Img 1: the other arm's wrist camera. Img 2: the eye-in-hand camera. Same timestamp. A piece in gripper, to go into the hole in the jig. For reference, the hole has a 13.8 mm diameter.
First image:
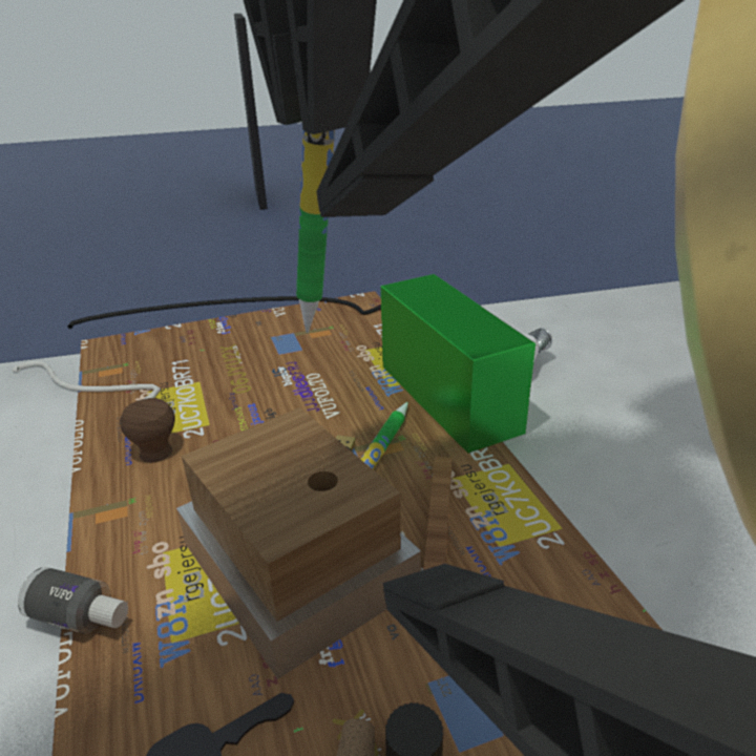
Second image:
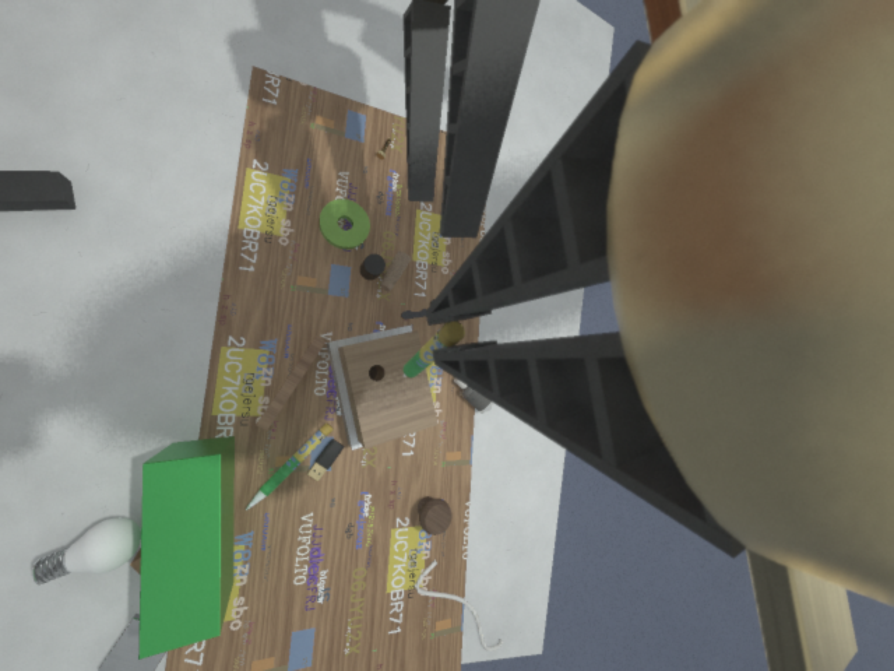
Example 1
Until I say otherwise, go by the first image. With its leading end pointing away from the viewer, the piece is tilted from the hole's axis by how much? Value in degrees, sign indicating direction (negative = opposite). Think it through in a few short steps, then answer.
If it were straight, the piece would be seen about 63° from end-on
It's seen about 50° from end-on
Its tail end leans 63 - 50 = 13° toward the viewer, so its leading end points away from the viewer
Final answer: 13

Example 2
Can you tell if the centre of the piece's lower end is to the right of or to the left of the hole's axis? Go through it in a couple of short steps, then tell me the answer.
Leading end at (307, 332), hole at (322, 481)
Gap along the axis ≈ 75.1 mm
Pushed straight in, it lands at (321, 481)
Its miss has a component of 1.9 px to the left
Scale that way ≈ 2.26 px/mm
Offset = 1.9 / 2.26 = 0.8 mm
Final answer: Left

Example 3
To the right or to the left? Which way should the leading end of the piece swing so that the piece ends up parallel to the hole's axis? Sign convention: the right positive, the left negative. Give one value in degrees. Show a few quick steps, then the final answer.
Leading end at (307, 332)
50 mm back along its center line: (313, 217)
If it were straight, that would be at (295, 204)
The difference has a component of 16.9 px to the right
At about 2.95 px/mm, that's 16.9 / 2.95 = 5.7 mm
Its tail end leans asin(5.7 / 50) = 7° that way, so its leading end points to the left
Final answer: 7
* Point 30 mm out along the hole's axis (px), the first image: (317, 426)
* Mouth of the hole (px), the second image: (376, 372)
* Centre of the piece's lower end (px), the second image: (403, 376)
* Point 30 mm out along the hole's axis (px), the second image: (385, 374)
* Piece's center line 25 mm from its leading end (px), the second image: (414, 367)
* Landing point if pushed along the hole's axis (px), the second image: (378, 372)

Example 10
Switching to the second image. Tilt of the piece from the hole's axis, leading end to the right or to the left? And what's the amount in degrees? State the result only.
Right, 3°
